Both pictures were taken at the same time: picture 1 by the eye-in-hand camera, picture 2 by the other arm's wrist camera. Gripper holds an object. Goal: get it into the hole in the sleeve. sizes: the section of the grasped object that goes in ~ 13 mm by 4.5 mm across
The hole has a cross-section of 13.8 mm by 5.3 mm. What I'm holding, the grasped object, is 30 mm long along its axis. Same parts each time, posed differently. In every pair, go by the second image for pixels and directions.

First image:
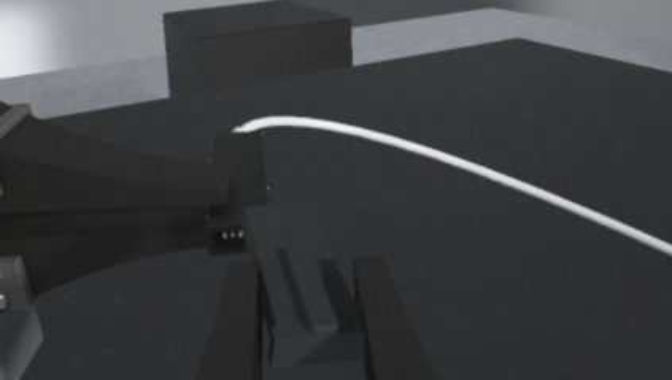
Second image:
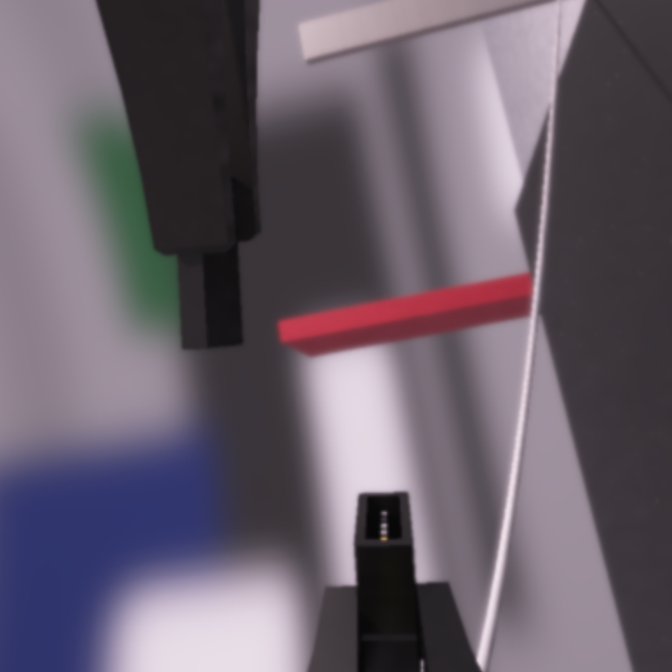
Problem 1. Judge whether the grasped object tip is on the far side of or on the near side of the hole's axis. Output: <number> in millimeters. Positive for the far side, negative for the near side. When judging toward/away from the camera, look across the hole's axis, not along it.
13.3
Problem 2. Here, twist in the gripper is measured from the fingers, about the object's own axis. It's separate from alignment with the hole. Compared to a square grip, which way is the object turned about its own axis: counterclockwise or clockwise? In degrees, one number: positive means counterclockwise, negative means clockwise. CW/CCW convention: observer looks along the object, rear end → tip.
-11
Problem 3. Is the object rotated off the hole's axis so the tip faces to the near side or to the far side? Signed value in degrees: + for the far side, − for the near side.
-9

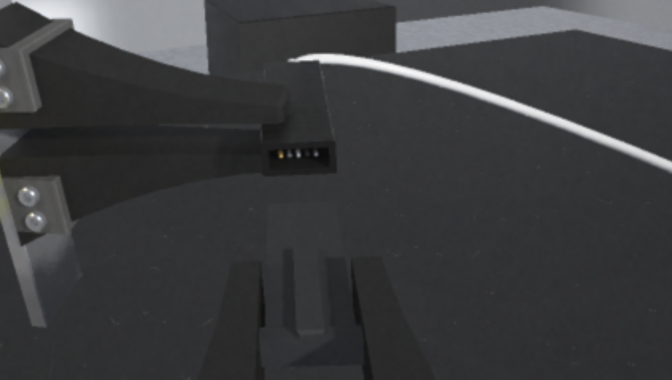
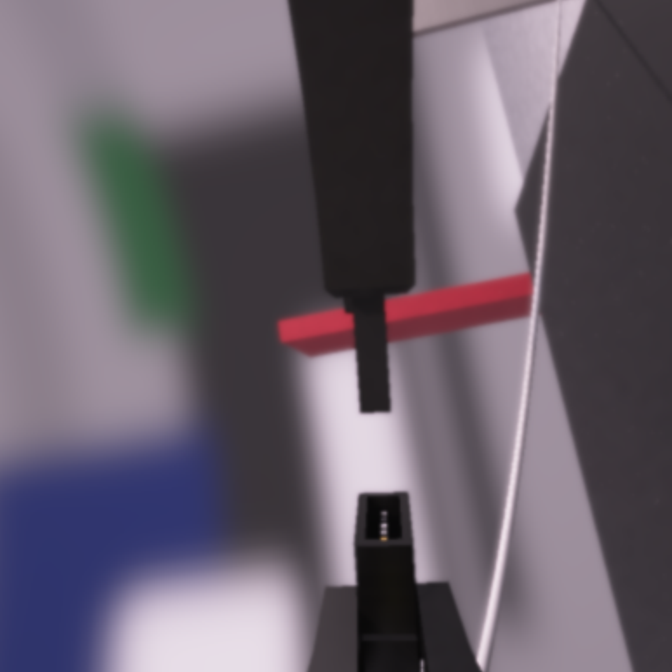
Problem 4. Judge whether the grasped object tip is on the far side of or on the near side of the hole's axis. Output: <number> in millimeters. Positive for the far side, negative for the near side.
0.0
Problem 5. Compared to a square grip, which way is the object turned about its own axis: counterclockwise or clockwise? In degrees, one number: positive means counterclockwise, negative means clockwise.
0
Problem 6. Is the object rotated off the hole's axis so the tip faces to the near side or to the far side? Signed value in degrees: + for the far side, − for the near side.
0
